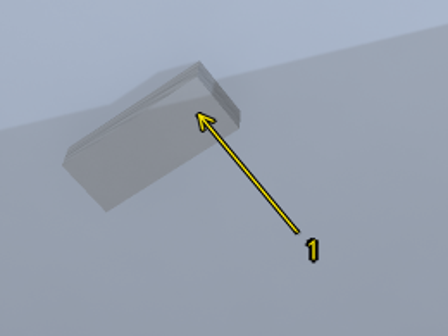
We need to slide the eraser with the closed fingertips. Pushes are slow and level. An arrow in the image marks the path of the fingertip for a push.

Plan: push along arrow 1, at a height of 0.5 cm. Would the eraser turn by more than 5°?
Yes
